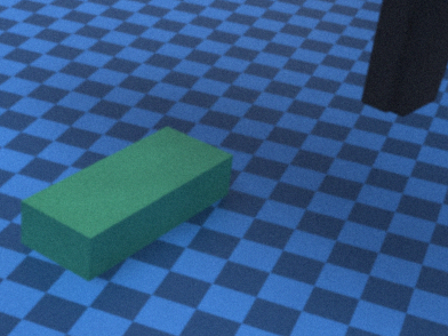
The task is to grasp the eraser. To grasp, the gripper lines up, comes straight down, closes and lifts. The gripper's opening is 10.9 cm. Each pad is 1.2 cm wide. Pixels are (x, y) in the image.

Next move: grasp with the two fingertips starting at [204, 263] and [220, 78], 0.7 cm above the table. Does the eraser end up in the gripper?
No
